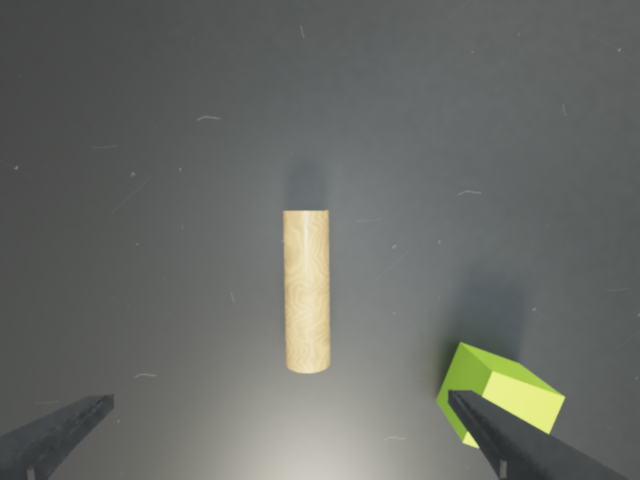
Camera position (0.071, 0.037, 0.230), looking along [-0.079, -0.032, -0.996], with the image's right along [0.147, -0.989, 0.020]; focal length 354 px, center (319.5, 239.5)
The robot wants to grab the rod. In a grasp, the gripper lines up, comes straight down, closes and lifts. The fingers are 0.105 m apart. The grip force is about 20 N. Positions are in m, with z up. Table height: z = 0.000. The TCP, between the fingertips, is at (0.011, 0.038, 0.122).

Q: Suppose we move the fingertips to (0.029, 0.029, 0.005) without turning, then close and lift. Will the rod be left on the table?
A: No

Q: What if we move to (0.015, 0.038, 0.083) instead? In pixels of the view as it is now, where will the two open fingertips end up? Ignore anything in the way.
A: (166, 342) and (414, 339)

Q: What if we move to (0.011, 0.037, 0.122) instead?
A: (118, 401) and (450, 396)
